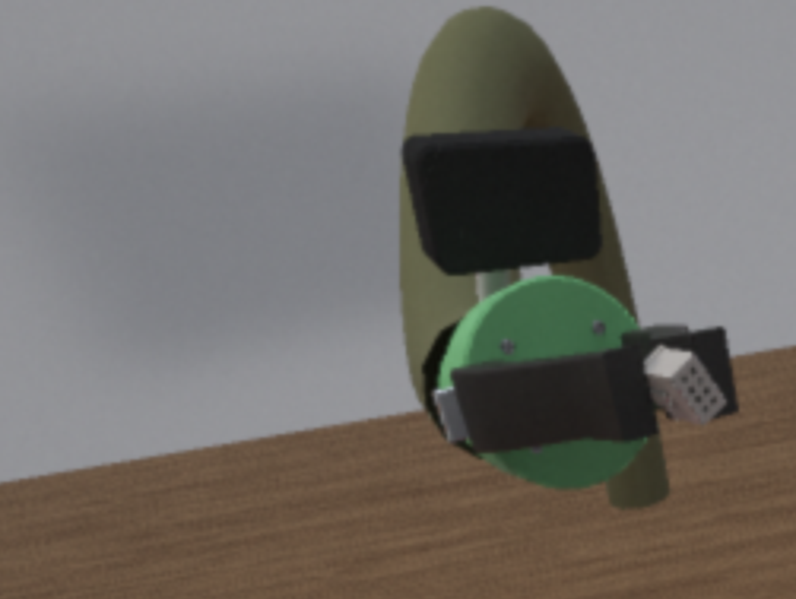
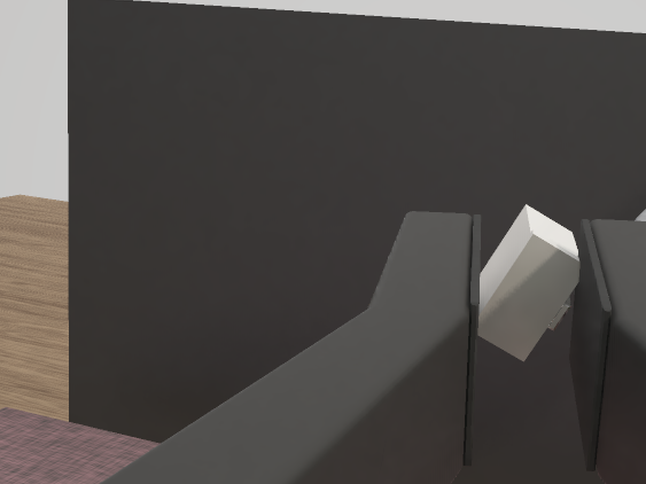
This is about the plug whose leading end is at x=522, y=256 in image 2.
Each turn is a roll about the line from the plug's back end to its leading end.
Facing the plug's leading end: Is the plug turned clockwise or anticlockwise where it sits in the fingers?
Anticlockwise
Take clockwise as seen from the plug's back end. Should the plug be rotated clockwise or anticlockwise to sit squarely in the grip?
Anticlockwise
